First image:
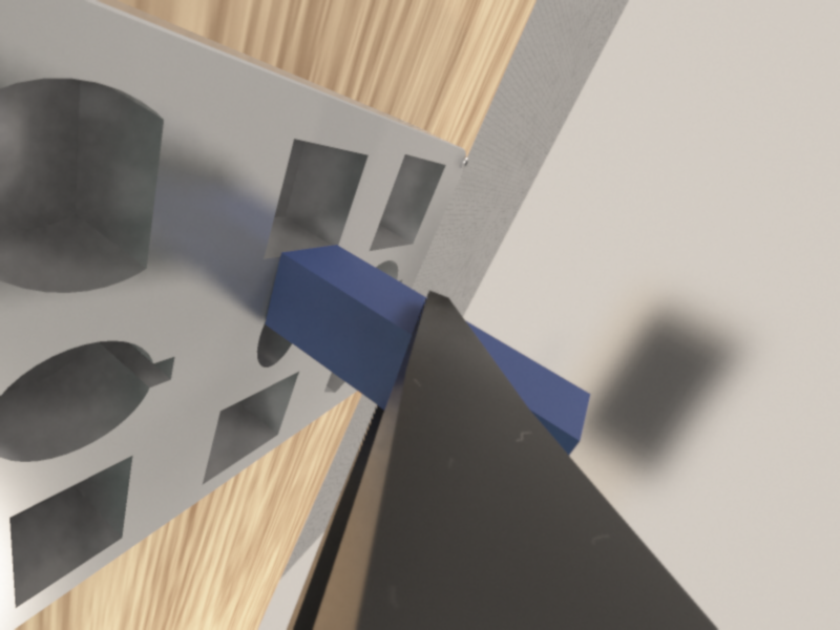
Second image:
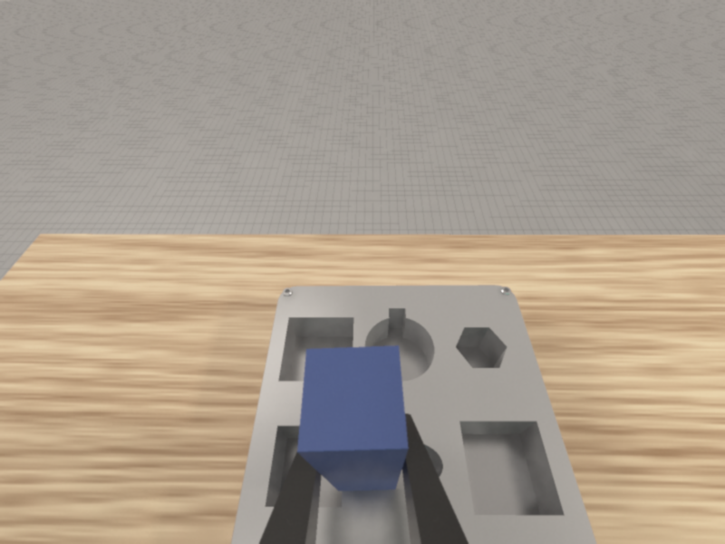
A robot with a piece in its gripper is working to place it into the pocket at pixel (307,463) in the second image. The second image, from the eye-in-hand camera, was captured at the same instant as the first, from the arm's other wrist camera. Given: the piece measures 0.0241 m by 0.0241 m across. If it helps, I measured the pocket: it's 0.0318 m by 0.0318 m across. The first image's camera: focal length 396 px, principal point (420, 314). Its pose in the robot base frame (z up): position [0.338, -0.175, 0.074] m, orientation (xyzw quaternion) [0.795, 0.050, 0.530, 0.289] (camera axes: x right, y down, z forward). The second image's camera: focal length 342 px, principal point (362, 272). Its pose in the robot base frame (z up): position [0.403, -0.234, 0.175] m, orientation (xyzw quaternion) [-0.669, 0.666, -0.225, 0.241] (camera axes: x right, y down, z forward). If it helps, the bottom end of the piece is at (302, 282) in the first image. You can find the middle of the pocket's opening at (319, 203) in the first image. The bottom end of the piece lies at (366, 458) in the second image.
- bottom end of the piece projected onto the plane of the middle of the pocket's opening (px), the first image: (300, 281)
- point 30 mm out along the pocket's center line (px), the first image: (404, 253)
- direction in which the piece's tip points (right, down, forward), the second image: [0.05, 0.61, 0.79]
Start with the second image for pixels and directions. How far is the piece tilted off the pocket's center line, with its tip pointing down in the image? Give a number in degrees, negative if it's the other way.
-1
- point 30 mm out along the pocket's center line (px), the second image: (295, 449)
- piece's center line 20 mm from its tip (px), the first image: (350, 314)
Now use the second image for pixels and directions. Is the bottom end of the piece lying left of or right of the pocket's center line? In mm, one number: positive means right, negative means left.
26
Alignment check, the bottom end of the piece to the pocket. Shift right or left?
left
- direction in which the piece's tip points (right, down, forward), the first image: [-0.82, -0.50, 0.30]
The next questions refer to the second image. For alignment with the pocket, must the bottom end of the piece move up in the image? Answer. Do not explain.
no
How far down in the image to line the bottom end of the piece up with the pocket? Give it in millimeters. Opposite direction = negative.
2
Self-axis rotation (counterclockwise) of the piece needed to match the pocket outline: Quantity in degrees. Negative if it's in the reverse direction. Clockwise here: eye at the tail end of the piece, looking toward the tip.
-1
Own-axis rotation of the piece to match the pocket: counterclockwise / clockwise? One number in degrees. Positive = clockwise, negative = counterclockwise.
1
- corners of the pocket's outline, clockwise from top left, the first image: (294, 138), (368, 155), (337, 248), (263, 259)
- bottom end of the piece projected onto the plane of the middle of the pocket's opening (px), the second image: (366, 458)
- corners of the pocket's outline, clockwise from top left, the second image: (277, 425), (344, 425), (341, 507), (265, 506)
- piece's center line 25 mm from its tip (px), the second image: (363, 447)
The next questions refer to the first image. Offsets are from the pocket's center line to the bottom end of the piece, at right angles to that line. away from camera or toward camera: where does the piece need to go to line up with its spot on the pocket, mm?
toward camera, 13 mm
